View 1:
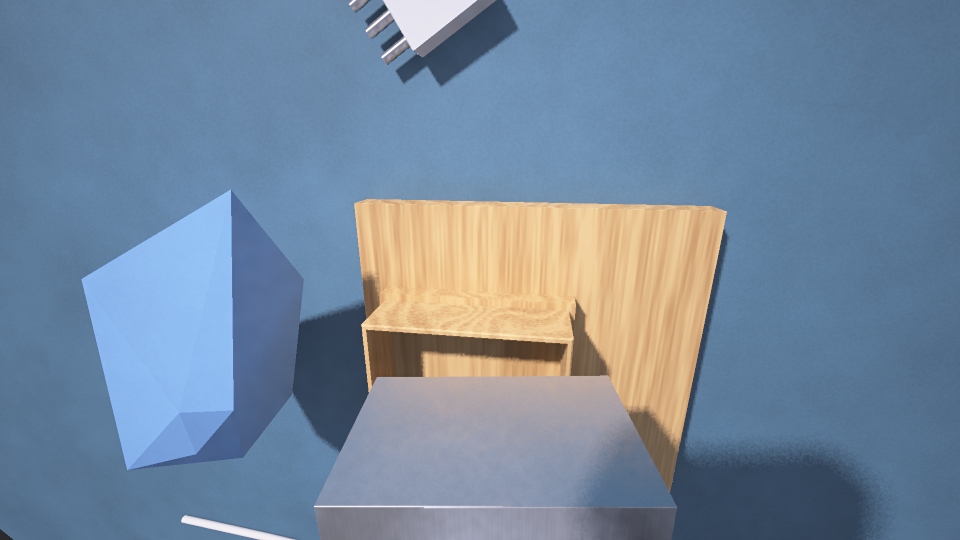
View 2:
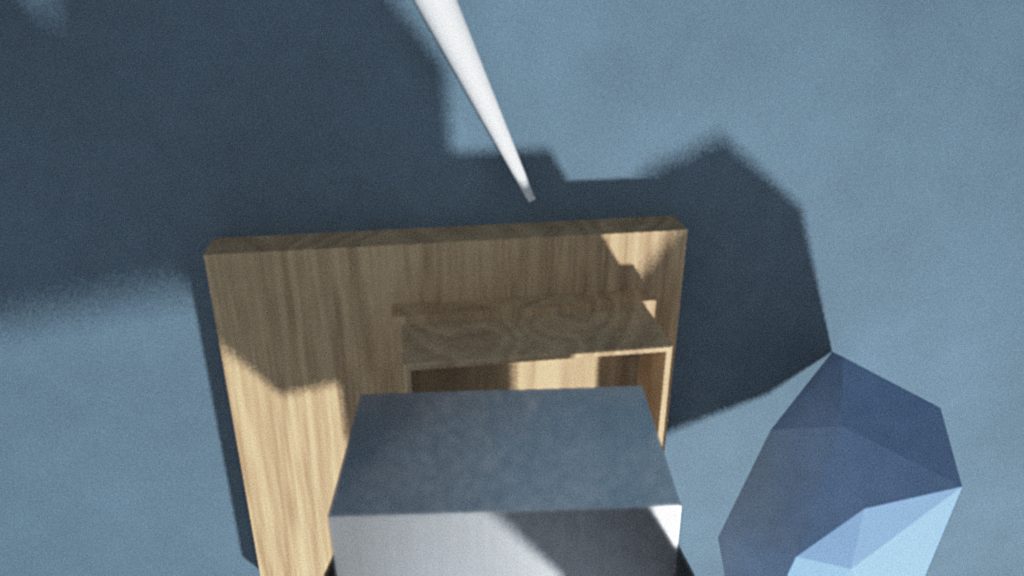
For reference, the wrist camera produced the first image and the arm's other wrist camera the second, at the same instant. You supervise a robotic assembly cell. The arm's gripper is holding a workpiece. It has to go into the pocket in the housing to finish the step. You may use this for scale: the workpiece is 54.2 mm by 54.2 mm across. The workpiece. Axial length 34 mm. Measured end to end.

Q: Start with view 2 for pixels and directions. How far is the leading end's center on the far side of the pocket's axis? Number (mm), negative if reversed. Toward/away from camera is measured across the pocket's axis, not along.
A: -4
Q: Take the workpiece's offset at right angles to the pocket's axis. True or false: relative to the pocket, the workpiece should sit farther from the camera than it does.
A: True
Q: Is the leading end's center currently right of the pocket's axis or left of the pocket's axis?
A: Left
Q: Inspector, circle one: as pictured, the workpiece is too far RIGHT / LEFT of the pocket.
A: Left
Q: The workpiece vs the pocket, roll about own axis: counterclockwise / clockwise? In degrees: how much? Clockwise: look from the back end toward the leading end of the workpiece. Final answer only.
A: Counterclockwise, 1°
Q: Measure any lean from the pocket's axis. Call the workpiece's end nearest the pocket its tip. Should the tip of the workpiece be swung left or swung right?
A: It should be swung left.
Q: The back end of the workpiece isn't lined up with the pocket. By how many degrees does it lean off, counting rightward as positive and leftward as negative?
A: -7°
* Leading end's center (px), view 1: [492, 468]
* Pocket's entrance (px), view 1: [464, 421]
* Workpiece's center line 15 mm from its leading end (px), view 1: [493, 522]
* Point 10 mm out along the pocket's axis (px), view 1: [457, 446]
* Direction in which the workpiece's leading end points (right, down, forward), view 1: [0.02, -0.30, 0.95]
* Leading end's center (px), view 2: [504, 500]
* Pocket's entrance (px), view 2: [539, 466]
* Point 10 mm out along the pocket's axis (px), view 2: [547, 495]
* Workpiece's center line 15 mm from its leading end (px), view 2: [506, 553]
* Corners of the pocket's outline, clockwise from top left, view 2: [410, 370], [666, 351], [647, 546], [422, 571]
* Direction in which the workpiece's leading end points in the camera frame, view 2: [-0.03, -0.43, 0.90]
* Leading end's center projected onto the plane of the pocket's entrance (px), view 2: [496, 461]
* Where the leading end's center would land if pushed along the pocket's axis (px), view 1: [497, 431]
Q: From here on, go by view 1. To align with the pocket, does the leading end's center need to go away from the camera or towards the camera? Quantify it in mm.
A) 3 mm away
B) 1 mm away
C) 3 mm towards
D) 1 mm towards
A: D
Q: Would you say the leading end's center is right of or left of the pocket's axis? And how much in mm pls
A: Right, 10 mm
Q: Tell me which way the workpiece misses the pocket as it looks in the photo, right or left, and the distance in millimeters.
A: Right, 10 millimeters
